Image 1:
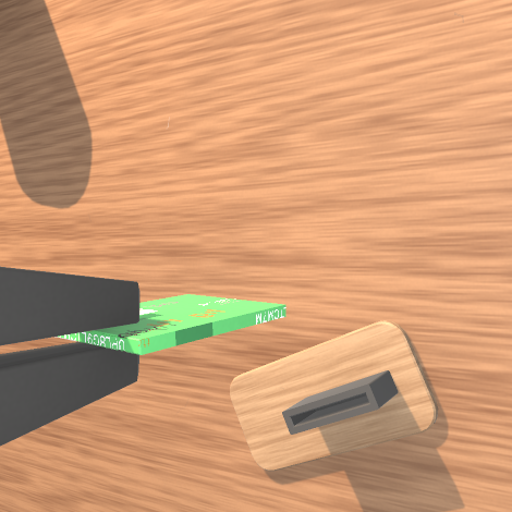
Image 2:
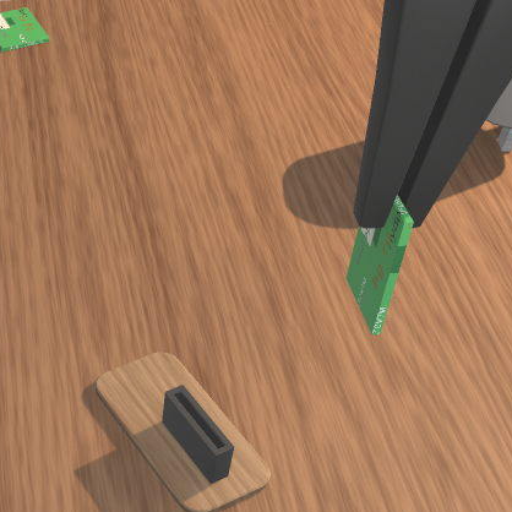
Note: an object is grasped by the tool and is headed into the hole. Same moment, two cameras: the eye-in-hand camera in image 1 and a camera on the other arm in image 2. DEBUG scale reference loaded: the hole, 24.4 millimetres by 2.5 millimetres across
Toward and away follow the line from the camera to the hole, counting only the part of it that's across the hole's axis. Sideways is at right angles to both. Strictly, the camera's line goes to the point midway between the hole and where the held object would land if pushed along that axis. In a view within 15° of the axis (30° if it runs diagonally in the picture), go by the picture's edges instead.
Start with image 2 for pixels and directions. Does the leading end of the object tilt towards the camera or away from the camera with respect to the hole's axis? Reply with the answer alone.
Towards

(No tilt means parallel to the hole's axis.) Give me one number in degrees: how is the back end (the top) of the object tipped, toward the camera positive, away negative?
-6°

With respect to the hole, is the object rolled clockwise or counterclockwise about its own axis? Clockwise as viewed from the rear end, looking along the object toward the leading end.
Clockwise
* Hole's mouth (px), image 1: [328, 410]
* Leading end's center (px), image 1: [234, 304]
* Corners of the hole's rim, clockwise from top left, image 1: [290, 417], [365, 393], [369, 403], [293, 426]
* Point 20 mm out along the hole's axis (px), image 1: [289, 437]
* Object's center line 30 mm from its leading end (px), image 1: [96, 334]
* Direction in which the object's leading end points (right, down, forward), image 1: [0.62, -0.06, 0.79]
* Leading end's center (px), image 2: [362, 305]
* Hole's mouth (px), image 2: [198, 419]
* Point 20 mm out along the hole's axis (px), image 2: [206, 373]
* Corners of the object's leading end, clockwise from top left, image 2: [345, 278], [353, 278], [380, 335], [371, 335]
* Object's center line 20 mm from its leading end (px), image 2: [380, 238]
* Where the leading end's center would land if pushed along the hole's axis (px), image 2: [323, 426]
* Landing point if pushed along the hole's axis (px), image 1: [345, 274]
